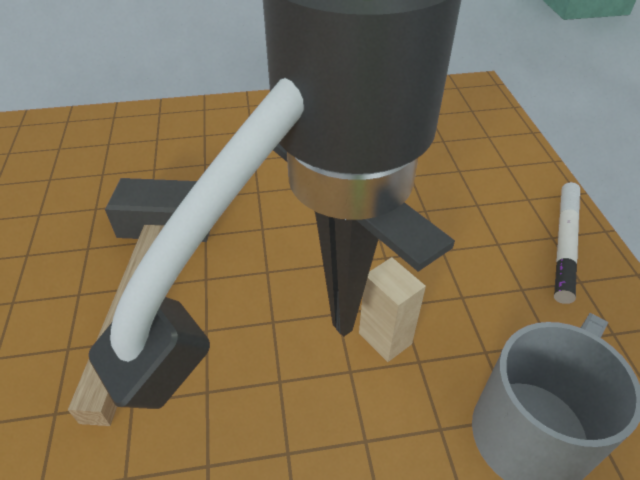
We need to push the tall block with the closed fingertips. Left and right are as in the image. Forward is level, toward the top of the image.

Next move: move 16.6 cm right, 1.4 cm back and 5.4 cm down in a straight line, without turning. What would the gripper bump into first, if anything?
The mug
